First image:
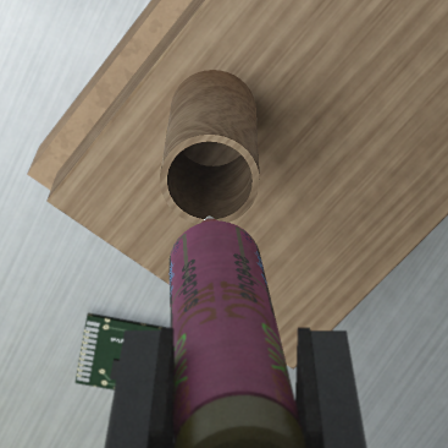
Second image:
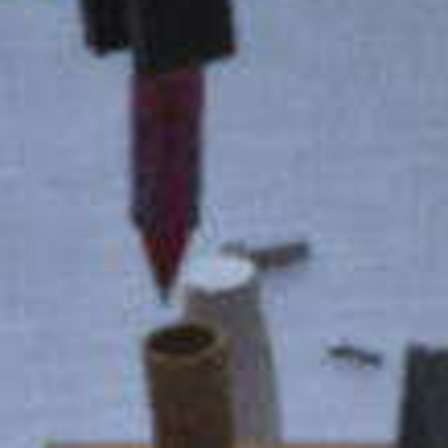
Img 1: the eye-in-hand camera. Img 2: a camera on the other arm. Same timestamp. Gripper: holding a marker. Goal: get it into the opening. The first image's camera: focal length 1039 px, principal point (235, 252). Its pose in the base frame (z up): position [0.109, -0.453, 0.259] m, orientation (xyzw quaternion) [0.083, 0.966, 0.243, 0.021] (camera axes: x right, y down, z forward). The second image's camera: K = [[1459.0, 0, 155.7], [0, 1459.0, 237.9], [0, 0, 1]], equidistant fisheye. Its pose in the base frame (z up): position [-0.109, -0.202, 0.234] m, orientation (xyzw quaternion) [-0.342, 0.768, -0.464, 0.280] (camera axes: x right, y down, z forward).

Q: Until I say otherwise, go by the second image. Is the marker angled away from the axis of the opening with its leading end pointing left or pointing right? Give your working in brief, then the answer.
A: Leading end at (164, 306)
50 mm back along its center line: (167, 94)
If it were straight, that would be at (138, 95)
The difference has a component of 29.0 px right
At about 4.77 px/mm, that's 29.0 / 4.77 = 6.1 mm
Its rear end leans asin(6.1 / 50) = 7° that way, so its leading end points left
So: left

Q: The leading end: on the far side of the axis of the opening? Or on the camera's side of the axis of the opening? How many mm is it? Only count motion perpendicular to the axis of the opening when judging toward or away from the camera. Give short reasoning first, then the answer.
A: The second image: leading end at (164, 306), opening at (182, 340)
The first image: leading end at (209, 220), opening at (209, 181)
Let g be the gap along the axis, d the offset away from the second image's camera, and s the offset to the right in the second image
s ≈ -3.0 mm
In the second image it looks 8.1 mm out along the axis: 0.88 g + 0.48 d = 8.1
In the first image it looks 0.3 mm across the axis (right is positive): -0.93 d + 0.37 s = 0.3
Solving: g = 10.0 mm, d = -1.5 mm
So: 1.5 mm to the camera's side

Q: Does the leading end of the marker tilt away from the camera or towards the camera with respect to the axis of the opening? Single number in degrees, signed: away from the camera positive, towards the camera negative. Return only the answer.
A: 1
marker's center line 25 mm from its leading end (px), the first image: (216, 273)
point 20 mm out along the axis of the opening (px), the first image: (207, 228)
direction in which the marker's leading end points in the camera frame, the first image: [-0.07, -0.38, 0.92]
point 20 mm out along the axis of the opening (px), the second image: (172, 261)
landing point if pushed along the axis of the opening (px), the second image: (169, 345)
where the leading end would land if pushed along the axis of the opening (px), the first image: (210, 197)
